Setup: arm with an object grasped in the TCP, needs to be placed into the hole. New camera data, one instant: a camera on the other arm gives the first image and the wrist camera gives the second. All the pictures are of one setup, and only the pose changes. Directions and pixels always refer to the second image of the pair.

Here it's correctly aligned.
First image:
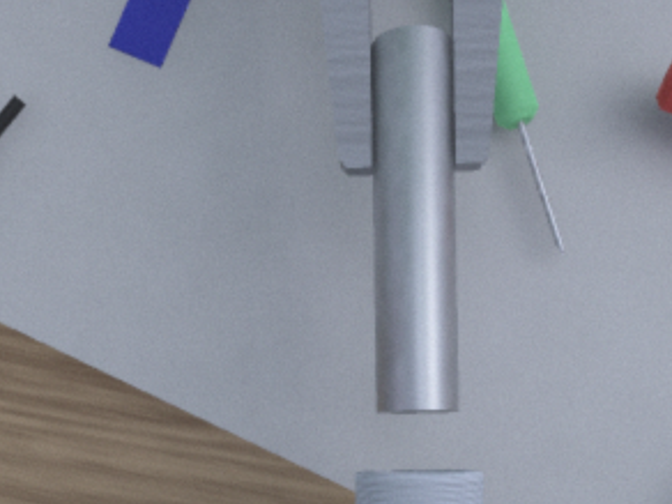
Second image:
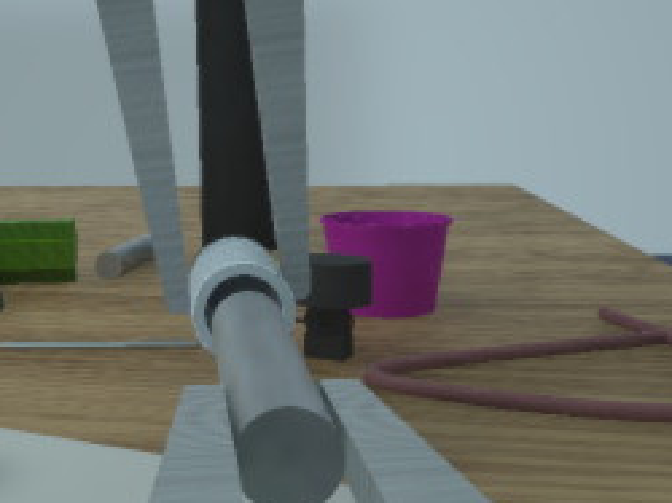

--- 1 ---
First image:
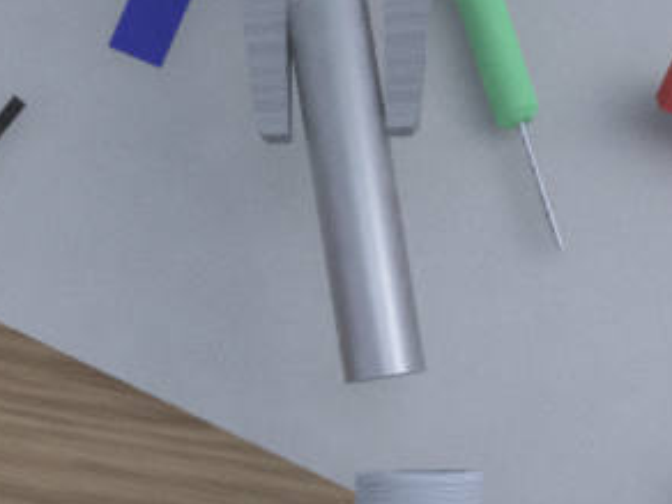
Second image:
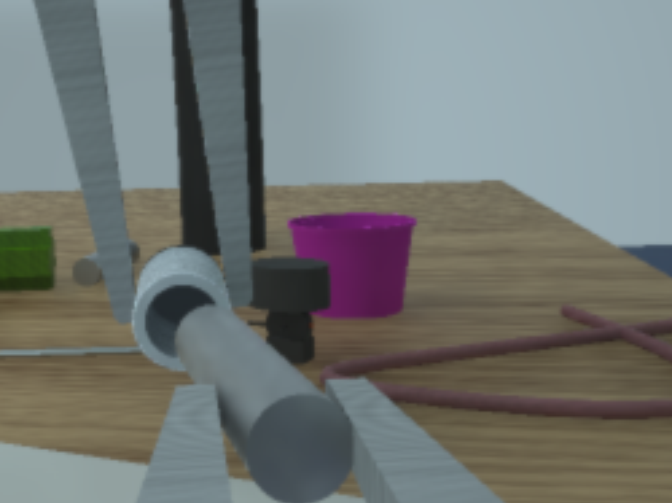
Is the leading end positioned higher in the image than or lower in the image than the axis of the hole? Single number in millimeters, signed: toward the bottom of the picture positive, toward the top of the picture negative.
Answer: -0.6
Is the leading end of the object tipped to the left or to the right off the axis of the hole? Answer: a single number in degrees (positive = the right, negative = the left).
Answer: -8
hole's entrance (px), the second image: [182, 322]
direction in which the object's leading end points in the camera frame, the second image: [-0.13, -0.05, 0.99]

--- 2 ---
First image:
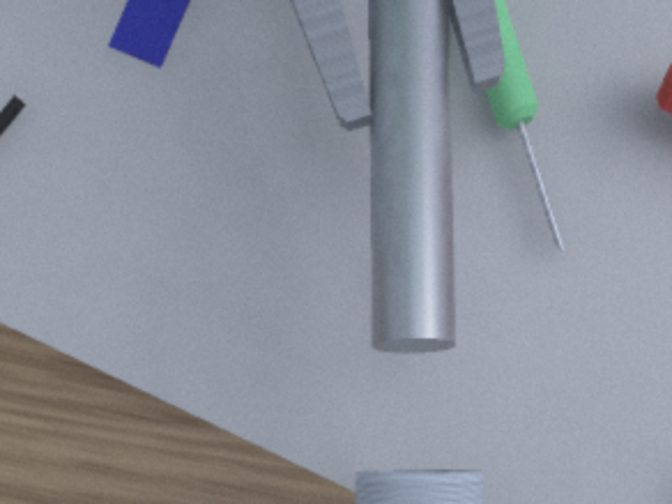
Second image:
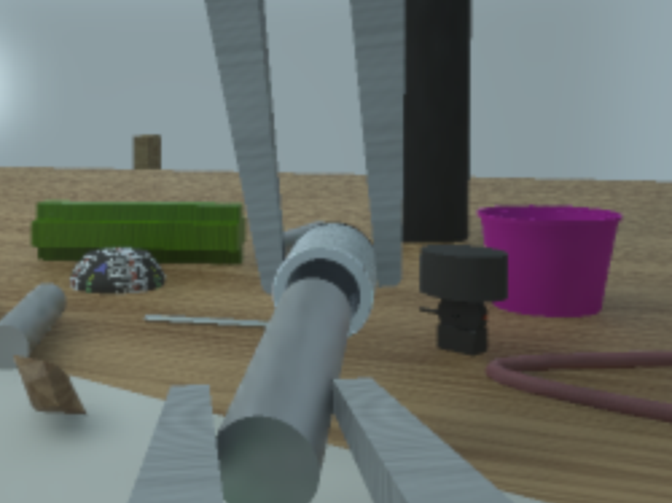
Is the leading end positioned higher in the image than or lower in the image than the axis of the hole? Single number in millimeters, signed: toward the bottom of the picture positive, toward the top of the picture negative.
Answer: -1.8
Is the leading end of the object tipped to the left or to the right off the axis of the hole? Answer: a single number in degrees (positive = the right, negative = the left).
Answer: 0
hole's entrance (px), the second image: [322, 295]
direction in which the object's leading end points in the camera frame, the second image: [0.25, -0.18, 0.95]
